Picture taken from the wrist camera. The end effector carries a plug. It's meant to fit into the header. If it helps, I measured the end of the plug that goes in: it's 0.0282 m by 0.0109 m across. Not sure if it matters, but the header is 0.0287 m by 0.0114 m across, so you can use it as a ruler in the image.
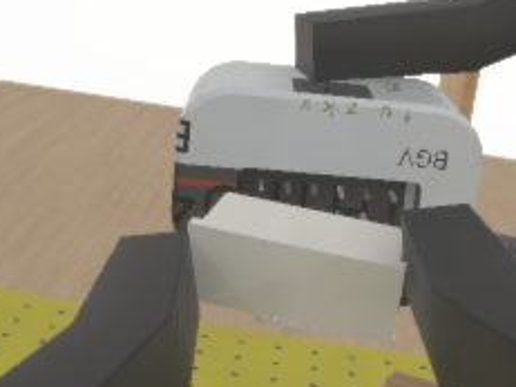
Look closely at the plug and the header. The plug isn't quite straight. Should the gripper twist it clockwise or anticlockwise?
anticlockwise

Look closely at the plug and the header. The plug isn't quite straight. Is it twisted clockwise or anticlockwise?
clockwise

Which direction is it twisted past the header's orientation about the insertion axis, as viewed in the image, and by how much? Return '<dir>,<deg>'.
clockwise,2

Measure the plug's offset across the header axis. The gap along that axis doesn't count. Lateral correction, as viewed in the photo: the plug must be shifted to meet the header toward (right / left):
Right

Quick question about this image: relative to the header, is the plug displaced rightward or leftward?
It's displaced leftward.

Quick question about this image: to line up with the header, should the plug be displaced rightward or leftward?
It should be displaced rightward.

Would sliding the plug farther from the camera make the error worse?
Yes

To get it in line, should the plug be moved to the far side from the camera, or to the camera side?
To the camera side, 1 mm.

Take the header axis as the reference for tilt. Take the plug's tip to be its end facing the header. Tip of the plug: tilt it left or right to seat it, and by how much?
Left by 16°

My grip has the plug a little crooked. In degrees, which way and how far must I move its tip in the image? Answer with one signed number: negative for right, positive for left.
16°

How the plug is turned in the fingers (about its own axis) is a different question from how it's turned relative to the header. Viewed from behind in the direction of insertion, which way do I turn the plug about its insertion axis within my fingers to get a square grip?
Anticlockwise
